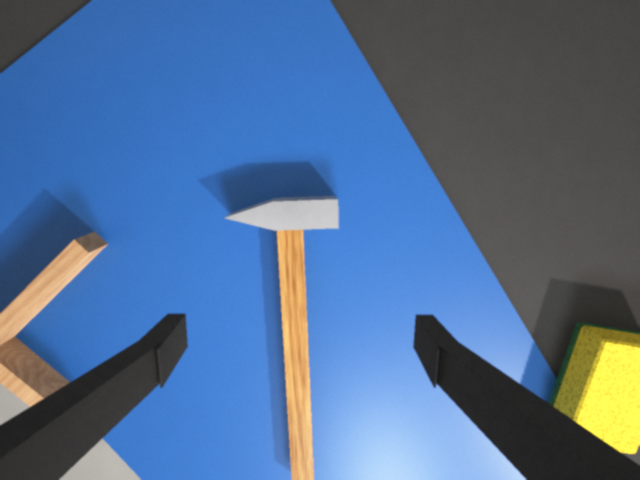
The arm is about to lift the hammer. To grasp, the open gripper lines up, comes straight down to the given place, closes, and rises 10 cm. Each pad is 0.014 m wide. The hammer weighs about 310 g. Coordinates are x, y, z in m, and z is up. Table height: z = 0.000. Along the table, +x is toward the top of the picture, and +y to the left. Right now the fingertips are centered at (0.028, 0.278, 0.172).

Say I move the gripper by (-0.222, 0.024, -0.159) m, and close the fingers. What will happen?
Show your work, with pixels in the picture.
Open fingertips: (231, 477) and (331, 476)
Their height above the table: 0.013 m
Way in: clear.
The fingers overlap it by 0.004 m from their tips.
Width at the pads: 0.019 m
Once gripped, the pads press on it head-on.
Weight: about 310 g
Center of mass: (293, 239), 0.223 m horizontally from the middle of where it's gripped
That's more twist than the pads can resist.
Answer: It swings in the fingers, since they grip too far from its center of mass.
